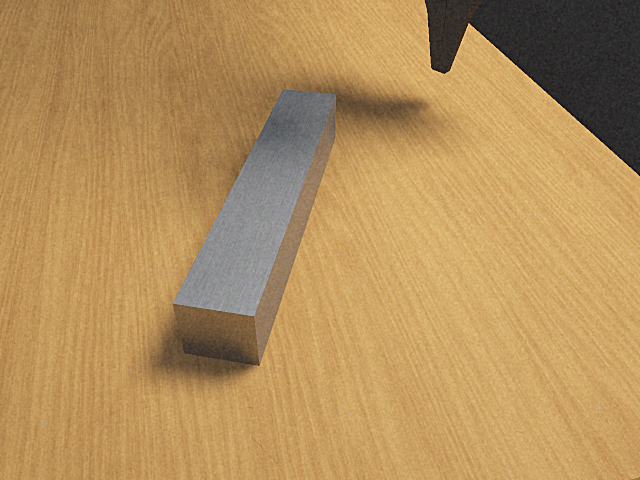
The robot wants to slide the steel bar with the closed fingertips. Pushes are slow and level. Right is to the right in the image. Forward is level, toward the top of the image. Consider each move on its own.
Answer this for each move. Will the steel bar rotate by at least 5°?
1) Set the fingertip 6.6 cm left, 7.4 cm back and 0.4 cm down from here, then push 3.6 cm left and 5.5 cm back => Yes.
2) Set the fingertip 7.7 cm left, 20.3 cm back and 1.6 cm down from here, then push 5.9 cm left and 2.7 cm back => Yes.
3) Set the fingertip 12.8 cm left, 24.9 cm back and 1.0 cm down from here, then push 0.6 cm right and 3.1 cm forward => No.
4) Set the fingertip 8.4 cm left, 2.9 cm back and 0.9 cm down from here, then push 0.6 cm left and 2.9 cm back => No.
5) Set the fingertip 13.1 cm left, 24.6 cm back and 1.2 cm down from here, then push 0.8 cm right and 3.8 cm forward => No.
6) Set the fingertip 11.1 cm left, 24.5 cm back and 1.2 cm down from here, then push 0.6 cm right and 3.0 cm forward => No.
